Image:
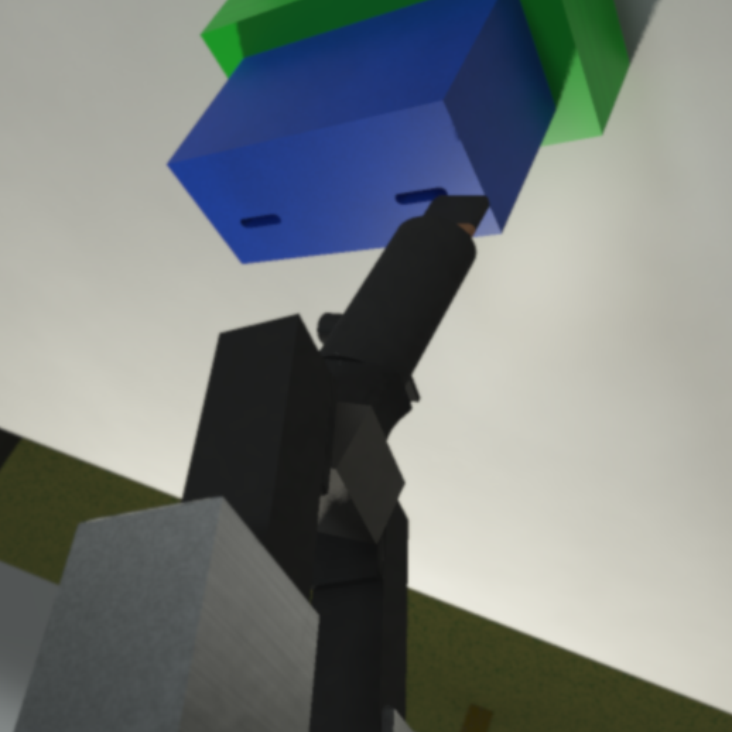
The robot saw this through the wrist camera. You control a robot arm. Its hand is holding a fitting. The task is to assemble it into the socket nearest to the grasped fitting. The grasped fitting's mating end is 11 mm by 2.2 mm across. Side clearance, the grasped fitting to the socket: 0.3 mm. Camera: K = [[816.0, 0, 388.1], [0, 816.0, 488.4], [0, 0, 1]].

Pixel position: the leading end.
[462, 200]
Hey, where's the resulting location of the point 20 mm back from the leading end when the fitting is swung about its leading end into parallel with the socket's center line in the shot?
[422, 283]
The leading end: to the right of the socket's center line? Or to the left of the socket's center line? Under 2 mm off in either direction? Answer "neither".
right
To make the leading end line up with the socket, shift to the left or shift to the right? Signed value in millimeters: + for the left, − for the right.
6.9
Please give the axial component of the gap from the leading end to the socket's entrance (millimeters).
6.5
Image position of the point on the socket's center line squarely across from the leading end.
[408, 220]
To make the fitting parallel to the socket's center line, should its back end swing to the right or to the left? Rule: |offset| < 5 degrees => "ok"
ok
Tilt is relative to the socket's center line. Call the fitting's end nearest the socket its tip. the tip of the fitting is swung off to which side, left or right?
right
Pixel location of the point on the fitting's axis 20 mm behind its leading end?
[417, 275]
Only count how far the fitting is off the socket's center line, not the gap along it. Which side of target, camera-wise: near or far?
Near.
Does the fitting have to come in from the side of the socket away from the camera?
No
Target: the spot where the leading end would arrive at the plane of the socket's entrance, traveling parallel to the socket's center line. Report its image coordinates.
[474, 174]
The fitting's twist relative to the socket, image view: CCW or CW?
CW
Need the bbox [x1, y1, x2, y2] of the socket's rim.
[392, 186, 449, 205]
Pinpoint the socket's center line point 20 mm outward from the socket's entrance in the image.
[381, 273]
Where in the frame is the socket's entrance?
[420, 196]
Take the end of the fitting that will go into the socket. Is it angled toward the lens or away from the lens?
Away from the lens
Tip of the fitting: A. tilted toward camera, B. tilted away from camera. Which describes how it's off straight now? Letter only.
B
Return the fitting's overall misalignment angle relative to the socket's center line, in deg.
5
